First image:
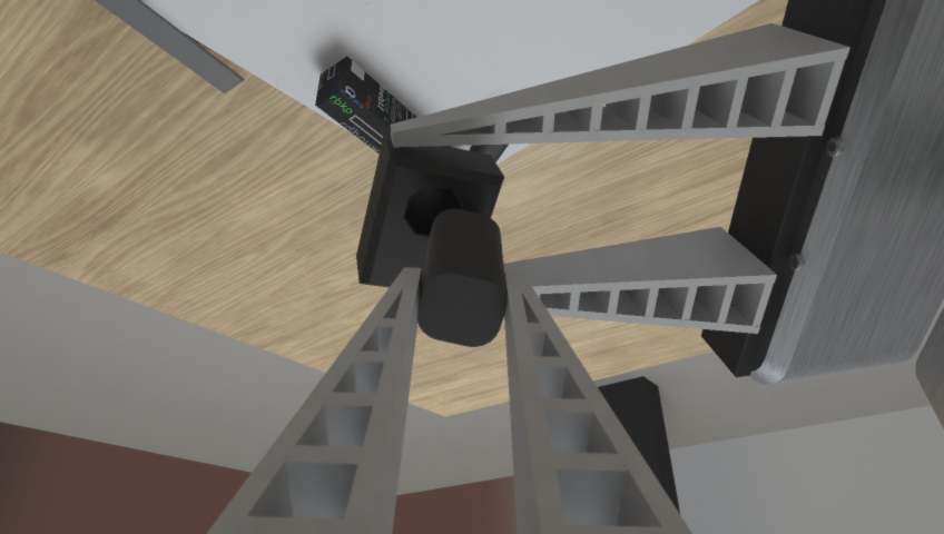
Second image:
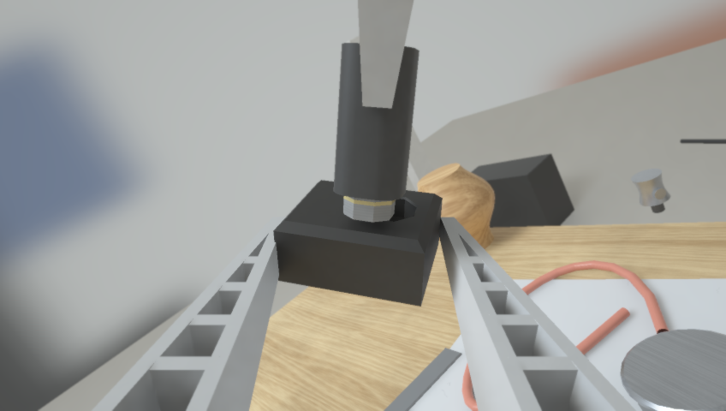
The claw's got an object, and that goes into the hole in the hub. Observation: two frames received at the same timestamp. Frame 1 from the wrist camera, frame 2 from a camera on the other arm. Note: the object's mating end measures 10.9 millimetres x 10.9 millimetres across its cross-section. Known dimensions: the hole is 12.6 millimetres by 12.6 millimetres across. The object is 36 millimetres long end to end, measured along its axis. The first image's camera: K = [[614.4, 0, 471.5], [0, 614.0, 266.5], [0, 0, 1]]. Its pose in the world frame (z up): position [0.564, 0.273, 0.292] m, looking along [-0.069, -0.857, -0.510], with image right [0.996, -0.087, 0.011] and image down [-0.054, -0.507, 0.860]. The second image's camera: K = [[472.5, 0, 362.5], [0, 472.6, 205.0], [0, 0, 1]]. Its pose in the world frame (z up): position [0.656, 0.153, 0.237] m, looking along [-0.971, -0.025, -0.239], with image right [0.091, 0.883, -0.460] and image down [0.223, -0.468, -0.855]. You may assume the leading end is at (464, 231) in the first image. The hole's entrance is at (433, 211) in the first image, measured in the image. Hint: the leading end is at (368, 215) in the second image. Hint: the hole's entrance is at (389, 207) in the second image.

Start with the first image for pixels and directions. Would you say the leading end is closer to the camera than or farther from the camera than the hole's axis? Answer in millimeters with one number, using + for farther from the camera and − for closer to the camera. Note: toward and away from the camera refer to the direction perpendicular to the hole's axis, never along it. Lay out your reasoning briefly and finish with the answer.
The first image: leading end at (464, 231), hole at (433, 211)
The second image: leading end at (368, 215), hole at (389, 207)
Let g be the gap along the axis, d the offset away from the first image's camera, and s the offset to the right in the first image
s ≈ 5.2 mm
In the first image it looks 6.9 mm out along the axis: 0.47 g + 0.88 d - 0.03 s = 6.9
In the second image it looks -1.9 mm out along the axis: 0.89 g - 0.17 d - 0.42 s = -1.9
Solving: g = 1.7 mm, d = 7.1 mm
So: 7.1

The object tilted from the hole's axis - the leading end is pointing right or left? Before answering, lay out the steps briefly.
Leading end at (464, 231)
30 mm back along its center line: (462, 294)
If it were straight, that would be at (494, 301)
The difference has a component of 27.0 px left
At about 5.01 px/mm, that's 27.0 / 5.01 = 5.4 mm
Its back end leans asin(5.4 / 30) = 10° that way, so its leading end points right
So: Right

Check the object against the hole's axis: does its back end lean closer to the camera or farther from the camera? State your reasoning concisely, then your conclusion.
Leading end at (464, 231)
30 mm back along its center line: (462, 294)
If it were straight, that would be at (494, 301)
The difference has a component of 16.2 px closer to the camera
At about 4.01 px/mm, that's 16.2 / 4.01 = 4.0 mm
Its back end leans asin(4.0 / 30) = 8° that way, so its leading end points farther from the camera
So: Closer
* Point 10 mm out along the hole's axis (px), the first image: (440, 231)
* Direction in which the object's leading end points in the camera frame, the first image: [0.00, -0.47, 0.88]
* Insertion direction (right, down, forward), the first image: [-0.21, -0.52, 0.83]
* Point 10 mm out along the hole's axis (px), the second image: (390, 169)
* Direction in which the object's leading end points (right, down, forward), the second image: [-0.07, 0.97, 0.25]
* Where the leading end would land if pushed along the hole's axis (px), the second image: (368, 221)
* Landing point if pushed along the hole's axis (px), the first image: (462, 228)

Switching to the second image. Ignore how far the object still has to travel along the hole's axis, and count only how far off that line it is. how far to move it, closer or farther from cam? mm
farther, 7.3 mm

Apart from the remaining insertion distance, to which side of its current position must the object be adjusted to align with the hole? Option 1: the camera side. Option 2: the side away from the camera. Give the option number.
2
